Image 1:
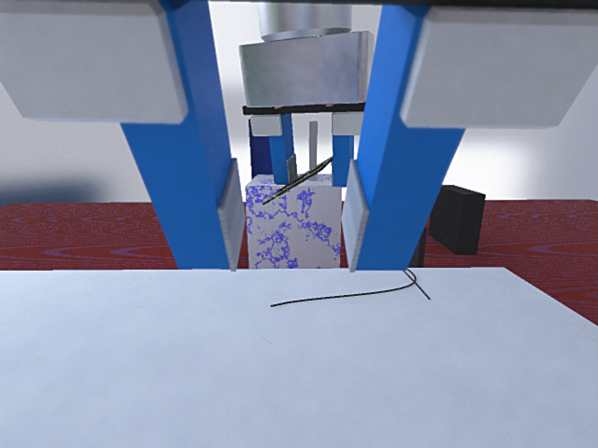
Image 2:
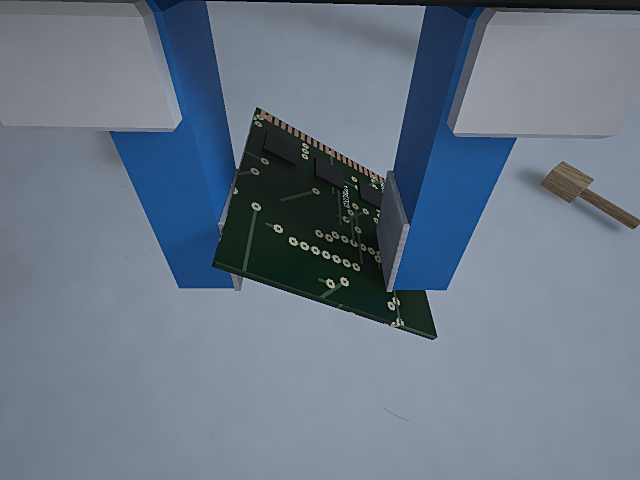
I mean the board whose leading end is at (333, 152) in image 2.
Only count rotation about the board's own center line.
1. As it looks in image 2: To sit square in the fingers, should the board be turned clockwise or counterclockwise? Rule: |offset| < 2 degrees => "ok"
Counterclockwise
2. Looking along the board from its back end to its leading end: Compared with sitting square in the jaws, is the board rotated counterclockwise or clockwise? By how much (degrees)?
Clockwise, 31 degrees
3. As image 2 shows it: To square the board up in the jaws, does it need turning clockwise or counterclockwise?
Counterclockwise
